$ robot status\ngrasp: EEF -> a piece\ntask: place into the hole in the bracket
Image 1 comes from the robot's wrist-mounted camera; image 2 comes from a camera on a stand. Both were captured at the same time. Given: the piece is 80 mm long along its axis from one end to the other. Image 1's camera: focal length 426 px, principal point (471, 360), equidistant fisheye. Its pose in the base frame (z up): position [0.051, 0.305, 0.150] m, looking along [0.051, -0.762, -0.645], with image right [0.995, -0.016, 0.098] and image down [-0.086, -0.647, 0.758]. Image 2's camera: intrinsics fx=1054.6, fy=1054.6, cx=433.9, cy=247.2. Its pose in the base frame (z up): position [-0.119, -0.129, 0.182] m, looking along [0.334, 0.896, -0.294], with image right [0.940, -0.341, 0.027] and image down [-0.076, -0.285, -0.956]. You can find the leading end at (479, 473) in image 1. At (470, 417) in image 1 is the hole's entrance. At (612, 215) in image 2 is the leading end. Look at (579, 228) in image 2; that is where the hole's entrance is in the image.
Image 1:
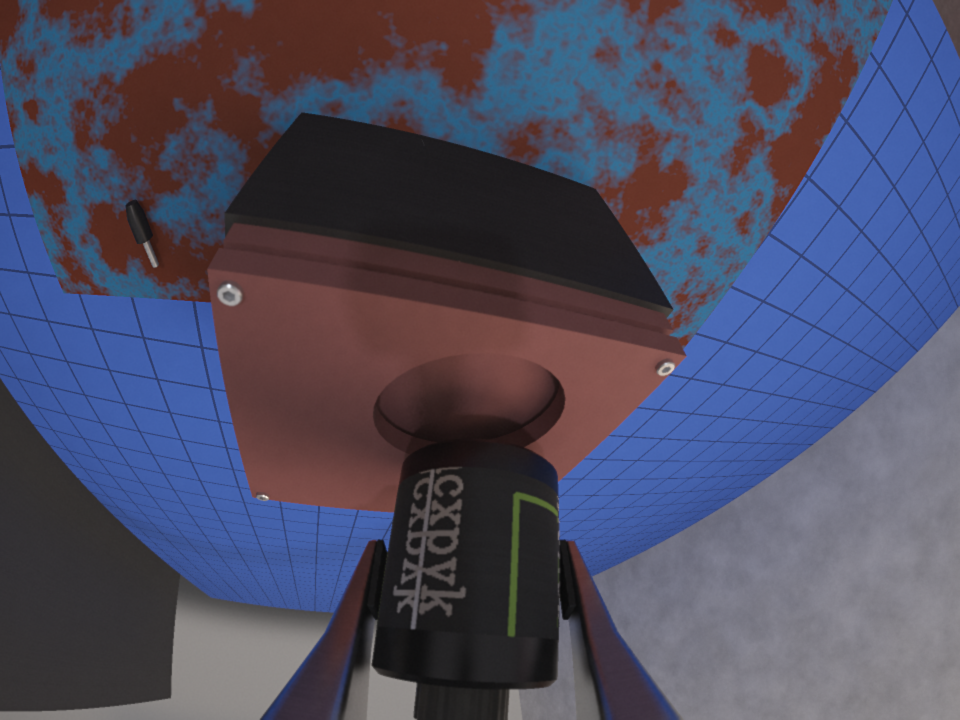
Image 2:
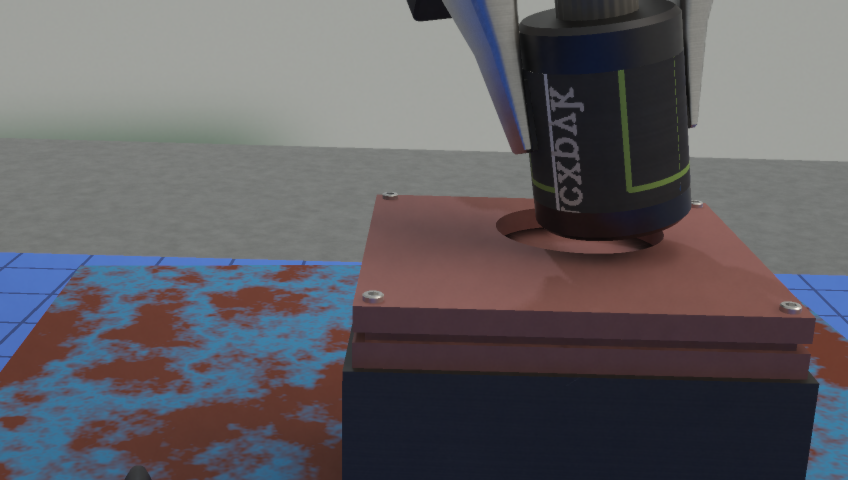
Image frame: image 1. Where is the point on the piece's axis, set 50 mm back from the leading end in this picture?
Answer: (468, 623)
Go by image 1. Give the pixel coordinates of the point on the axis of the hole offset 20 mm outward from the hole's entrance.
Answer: (477, 476)
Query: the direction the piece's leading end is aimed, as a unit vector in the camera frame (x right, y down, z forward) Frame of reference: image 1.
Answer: [0.07, -0.76, 0.64]
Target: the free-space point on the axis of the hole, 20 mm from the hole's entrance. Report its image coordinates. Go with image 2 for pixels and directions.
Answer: (582, 174)
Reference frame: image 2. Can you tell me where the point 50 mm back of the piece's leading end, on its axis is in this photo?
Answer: (601, 69)
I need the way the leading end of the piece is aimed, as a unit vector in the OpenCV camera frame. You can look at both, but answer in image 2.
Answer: [0.13, 0.93, 0.35]
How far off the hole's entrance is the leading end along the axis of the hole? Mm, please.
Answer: 10.2 mm
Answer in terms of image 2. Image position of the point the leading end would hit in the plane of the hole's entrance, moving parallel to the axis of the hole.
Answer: (610, 243)
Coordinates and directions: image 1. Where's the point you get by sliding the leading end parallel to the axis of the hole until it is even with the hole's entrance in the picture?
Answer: (476, 447)
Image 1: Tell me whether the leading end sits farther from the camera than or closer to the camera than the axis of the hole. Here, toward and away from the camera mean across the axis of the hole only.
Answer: Farther
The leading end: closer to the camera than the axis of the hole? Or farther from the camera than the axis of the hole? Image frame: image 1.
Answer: Farther
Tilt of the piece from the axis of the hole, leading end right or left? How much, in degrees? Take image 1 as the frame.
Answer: Right, 10 degrees
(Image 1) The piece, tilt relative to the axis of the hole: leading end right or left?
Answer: Right
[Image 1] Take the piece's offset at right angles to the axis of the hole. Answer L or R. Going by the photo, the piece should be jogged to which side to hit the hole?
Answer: L
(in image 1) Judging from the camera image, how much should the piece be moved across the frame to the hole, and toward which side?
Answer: 0.9 mm toward the left
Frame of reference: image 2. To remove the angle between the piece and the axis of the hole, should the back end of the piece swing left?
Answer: No
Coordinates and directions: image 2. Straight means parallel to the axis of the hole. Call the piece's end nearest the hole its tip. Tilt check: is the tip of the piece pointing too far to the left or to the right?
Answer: right
